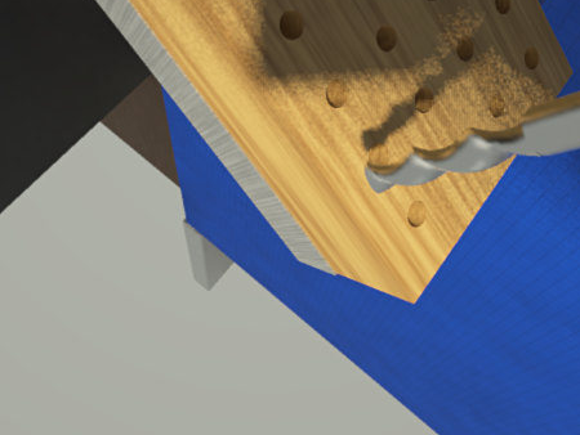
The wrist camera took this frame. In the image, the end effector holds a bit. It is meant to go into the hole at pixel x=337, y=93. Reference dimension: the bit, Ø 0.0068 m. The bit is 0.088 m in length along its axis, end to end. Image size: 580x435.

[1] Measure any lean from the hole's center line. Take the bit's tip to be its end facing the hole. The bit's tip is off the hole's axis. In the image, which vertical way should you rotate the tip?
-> Up
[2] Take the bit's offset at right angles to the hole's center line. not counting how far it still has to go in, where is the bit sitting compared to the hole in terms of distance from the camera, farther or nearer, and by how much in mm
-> nearer, 15 mm
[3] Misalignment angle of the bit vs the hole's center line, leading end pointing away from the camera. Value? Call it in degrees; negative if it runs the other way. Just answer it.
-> 17
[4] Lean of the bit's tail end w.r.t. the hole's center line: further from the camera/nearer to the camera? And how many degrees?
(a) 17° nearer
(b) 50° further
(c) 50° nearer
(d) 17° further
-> a
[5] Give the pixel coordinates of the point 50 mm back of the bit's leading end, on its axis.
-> (549, 128)
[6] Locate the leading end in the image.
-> (373, 176)
